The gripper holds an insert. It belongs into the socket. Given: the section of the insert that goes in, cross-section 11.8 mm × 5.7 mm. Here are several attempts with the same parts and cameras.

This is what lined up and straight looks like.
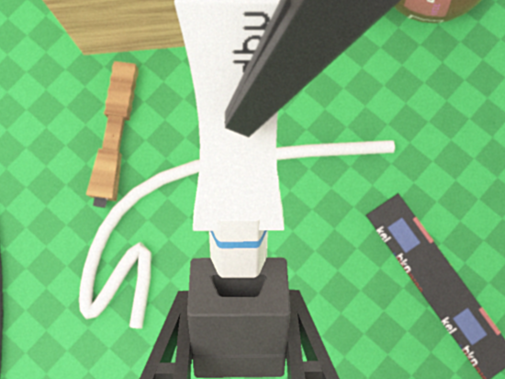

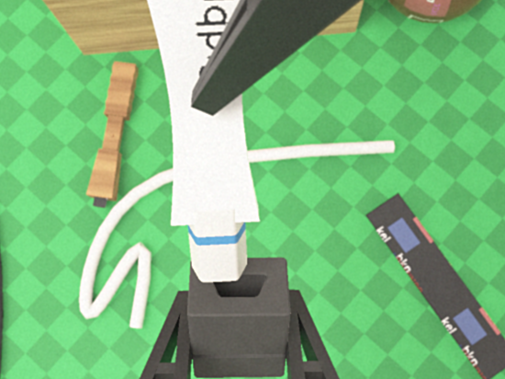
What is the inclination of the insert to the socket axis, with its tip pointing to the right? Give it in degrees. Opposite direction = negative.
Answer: +2

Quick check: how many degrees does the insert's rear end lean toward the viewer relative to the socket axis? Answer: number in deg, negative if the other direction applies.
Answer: -14

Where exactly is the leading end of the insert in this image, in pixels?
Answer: (219, 273)

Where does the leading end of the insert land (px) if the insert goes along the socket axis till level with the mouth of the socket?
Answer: (220, 284)

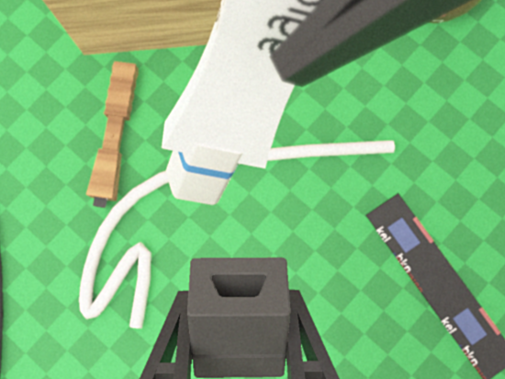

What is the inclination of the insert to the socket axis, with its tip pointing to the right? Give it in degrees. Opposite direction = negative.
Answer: -15

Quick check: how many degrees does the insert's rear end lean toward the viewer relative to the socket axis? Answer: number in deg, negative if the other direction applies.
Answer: +15

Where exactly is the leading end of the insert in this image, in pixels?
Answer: (196, 188)

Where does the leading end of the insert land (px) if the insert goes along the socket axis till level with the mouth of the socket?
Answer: (202, 284)

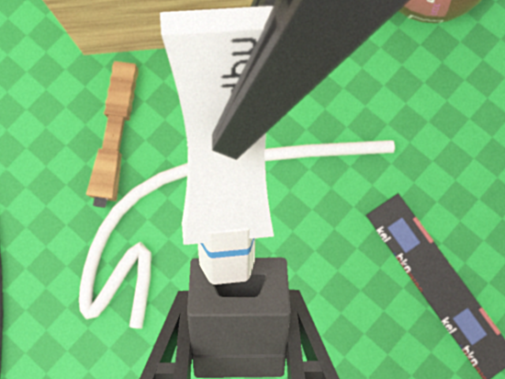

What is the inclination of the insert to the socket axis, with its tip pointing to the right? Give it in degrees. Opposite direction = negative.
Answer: 0

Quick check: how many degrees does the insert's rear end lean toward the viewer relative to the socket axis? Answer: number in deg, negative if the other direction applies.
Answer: +4

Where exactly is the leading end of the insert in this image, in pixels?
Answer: (228, 271)

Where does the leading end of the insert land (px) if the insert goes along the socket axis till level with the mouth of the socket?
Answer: (228, 284)

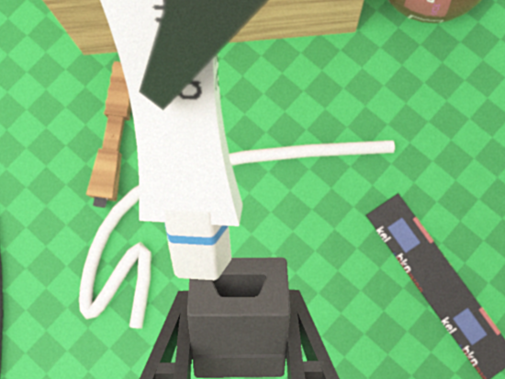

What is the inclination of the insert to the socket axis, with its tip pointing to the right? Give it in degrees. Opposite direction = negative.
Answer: +3

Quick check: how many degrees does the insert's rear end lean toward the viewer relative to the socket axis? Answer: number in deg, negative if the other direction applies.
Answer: -3

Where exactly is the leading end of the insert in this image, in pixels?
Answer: (199, 267)

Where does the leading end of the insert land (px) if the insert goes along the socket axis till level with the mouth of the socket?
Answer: (202, 316)

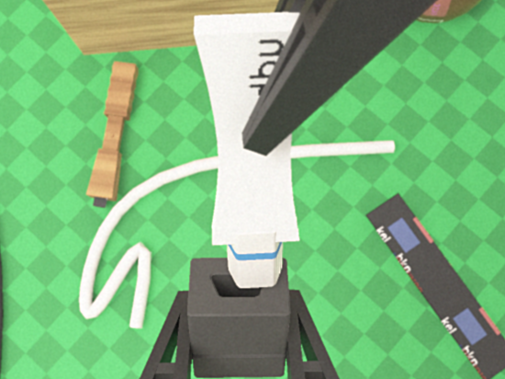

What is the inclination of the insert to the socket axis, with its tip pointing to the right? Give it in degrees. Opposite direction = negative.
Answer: +1

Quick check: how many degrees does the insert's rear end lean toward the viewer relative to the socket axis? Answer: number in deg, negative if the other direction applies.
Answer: 0

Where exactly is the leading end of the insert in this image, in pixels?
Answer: (255, 277)

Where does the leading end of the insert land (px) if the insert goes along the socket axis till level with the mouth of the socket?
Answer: (255, 278)

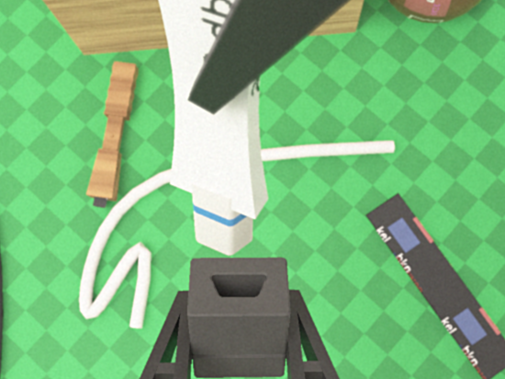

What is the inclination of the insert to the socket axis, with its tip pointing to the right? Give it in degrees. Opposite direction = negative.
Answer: 0

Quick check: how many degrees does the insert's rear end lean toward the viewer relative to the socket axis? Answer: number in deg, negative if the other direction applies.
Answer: +5

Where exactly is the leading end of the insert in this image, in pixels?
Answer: (220, 238)

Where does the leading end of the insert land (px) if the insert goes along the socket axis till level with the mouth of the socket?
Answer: (221, 287)

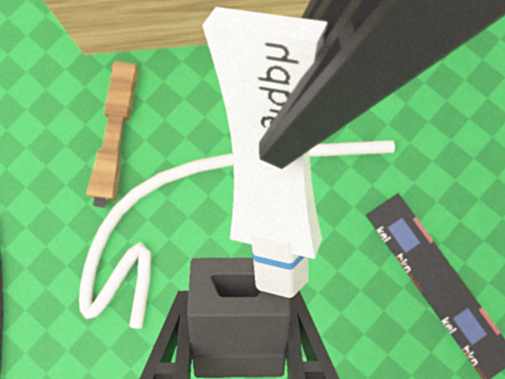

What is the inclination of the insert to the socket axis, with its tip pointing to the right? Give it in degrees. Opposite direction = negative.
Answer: +4

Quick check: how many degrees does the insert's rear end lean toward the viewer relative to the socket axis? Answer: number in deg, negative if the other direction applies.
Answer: 0

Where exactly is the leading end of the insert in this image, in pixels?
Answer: (278, 283)

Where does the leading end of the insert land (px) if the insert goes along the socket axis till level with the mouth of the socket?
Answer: (277, 289)
